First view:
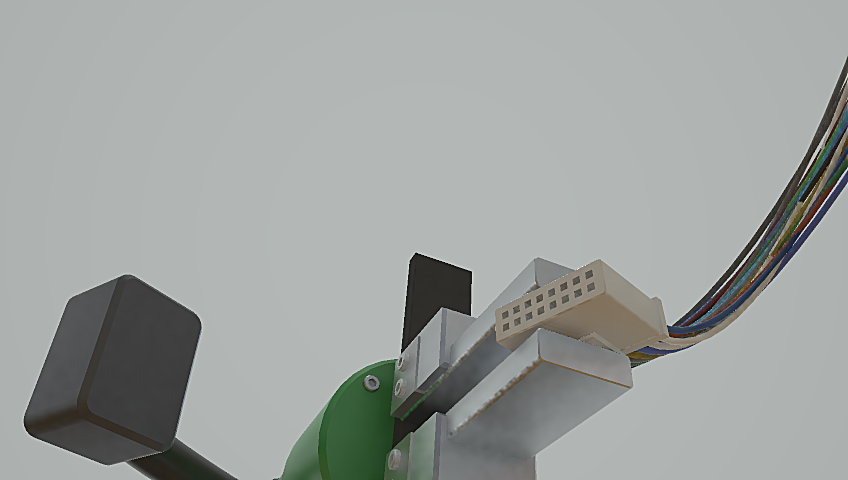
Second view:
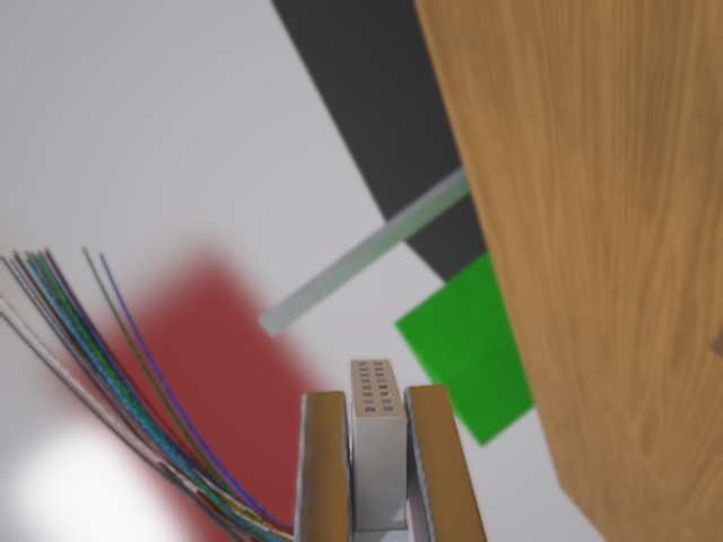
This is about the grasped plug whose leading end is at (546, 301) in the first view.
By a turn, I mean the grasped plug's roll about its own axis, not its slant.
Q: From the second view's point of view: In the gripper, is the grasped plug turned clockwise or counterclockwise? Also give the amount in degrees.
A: 1 degree counterclockwise
